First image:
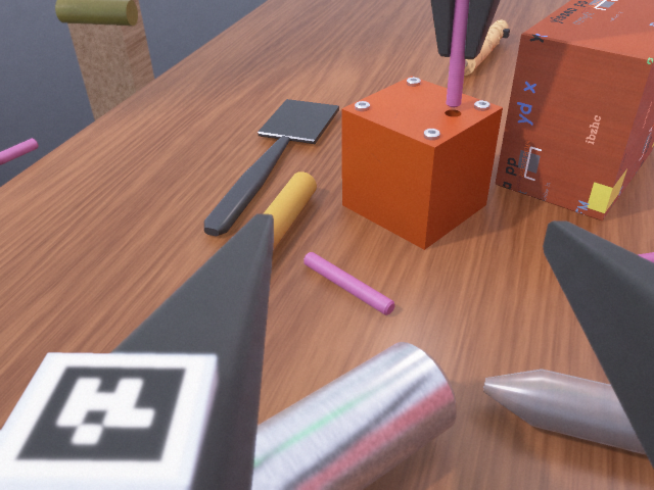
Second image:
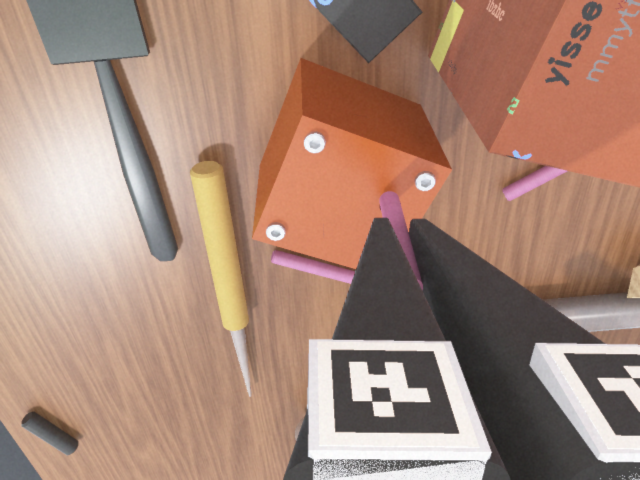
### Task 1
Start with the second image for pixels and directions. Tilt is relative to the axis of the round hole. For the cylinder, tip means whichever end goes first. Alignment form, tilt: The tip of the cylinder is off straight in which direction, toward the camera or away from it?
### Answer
The tip is off straight by 3° away from the camera.
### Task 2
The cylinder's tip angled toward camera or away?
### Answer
away
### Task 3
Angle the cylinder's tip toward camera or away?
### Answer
toward
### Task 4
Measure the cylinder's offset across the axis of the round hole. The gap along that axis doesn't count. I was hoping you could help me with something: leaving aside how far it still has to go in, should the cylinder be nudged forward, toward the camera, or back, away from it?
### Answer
back
